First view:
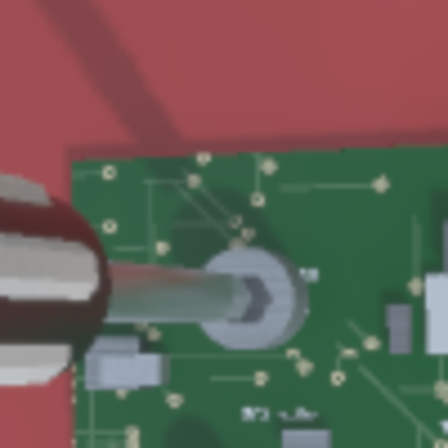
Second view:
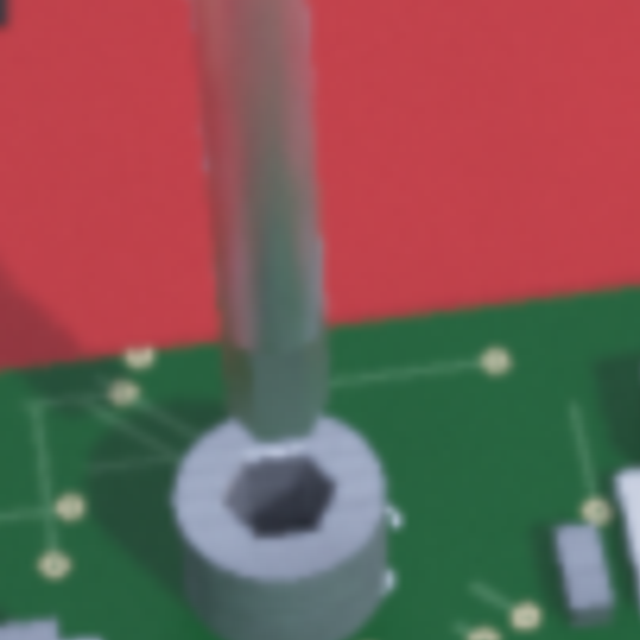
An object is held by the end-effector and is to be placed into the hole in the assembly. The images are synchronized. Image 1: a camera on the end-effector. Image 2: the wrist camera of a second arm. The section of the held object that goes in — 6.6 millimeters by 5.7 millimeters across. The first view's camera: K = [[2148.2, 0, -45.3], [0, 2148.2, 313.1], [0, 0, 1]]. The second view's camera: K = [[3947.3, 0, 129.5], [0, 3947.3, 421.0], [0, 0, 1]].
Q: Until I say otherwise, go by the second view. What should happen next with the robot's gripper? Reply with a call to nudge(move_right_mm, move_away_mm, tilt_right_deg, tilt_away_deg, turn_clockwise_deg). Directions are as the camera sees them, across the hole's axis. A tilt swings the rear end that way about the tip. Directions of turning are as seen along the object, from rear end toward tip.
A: nudge(-0.3, 0.0, 0, 0, 0)
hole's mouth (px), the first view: (243, 298)
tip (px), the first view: (228, 297)
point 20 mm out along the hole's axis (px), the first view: (203, 296)
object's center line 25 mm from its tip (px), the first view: (174, 295)
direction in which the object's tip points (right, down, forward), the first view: [0.37, 0.01, 0.93]
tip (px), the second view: (278, 409)
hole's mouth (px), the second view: (279, 493)
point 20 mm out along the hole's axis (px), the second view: (264, 302)
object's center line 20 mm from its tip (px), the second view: (263, 206)
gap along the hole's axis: 9 mm
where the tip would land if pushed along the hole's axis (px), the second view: (284, 492)
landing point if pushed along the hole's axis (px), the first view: (245, 298)
